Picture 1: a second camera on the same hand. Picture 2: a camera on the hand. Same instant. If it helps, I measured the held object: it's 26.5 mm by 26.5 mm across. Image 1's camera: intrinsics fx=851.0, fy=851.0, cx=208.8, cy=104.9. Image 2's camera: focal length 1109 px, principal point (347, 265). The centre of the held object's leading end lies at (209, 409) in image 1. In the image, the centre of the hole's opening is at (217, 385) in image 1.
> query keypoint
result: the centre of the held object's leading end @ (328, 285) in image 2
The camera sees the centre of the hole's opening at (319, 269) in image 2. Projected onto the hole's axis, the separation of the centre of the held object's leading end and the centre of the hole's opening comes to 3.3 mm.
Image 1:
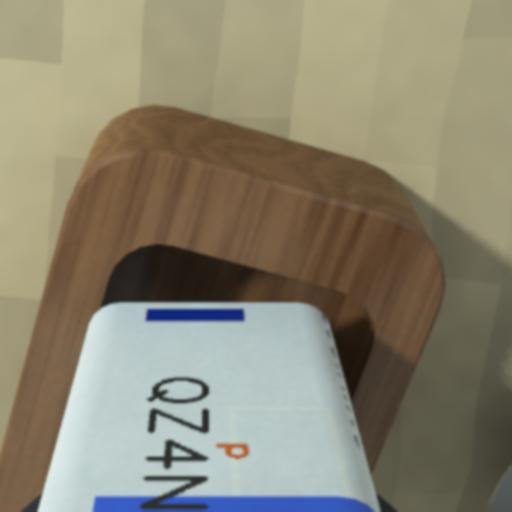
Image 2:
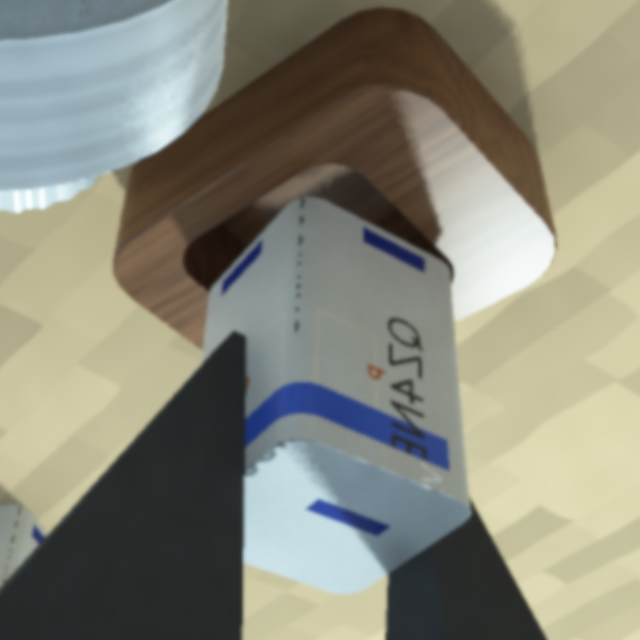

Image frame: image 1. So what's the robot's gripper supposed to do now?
Roll the held object 17° clockwise, as seen from its back end. Then slide it straight in.
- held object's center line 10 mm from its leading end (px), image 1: (209, 468)
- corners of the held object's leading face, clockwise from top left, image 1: (87, 301), (331, 301), (323, 509), (95, 509)
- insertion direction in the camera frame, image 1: [0.01, -0.28, 0.96]
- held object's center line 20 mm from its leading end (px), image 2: (326, 399)
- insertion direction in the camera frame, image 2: [-0.02, -0.71, 0.71]
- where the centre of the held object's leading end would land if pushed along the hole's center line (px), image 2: (328, 268)
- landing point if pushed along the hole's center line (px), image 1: (209, 391)
